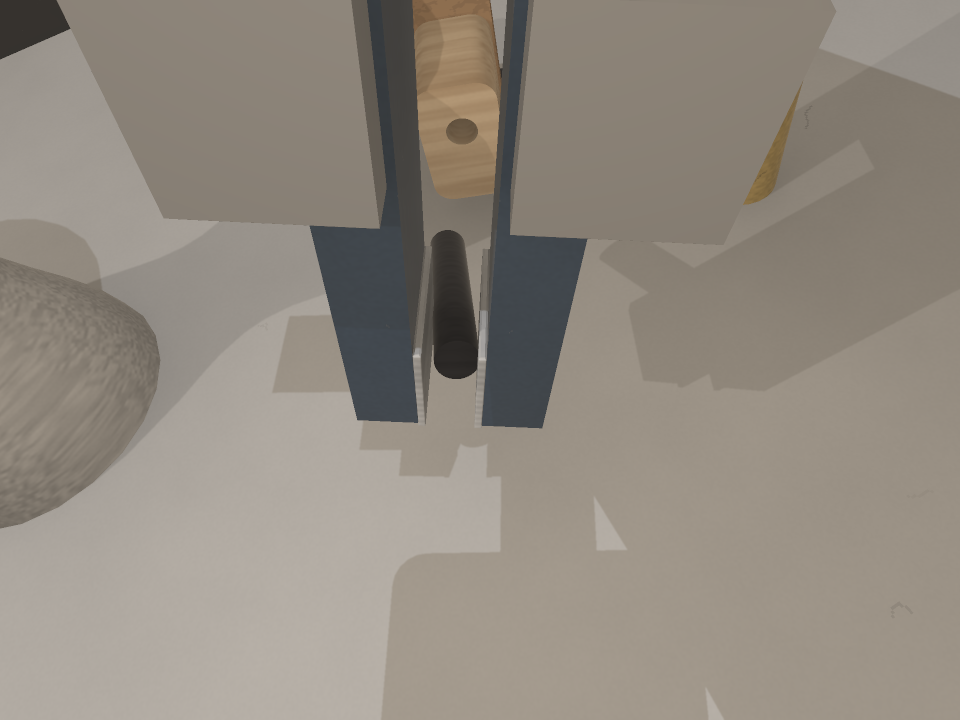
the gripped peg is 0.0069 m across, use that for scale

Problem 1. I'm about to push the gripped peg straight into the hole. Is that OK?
No. Swing the gripped peg's rear end 23 deg away from the camera, pivoting on its leading end. Shift the gripped peg 3.9 mm right and 0.5 mm towards the camera. Then guide it straight in.
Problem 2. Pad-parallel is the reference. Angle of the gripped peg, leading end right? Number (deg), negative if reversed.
-5
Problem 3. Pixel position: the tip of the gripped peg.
(447, 246)
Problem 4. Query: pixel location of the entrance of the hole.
(462, 131)
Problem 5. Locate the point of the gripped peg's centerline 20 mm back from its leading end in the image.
(451, 295)
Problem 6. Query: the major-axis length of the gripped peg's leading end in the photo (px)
35
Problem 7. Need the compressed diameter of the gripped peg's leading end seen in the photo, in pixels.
32
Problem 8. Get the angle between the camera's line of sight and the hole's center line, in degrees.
39
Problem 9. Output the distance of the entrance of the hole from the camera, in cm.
15.4 cm
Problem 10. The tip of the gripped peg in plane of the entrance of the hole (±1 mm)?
no
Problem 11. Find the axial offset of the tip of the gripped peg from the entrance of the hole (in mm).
33.3
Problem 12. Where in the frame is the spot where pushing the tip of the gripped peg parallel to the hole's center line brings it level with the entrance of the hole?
(444, 134)
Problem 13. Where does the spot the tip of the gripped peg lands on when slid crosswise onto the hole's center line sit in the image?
(467, 243)
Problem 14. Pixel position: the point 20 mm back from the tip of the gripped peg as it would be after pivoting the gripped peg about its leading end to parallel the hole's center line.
(449, 329)
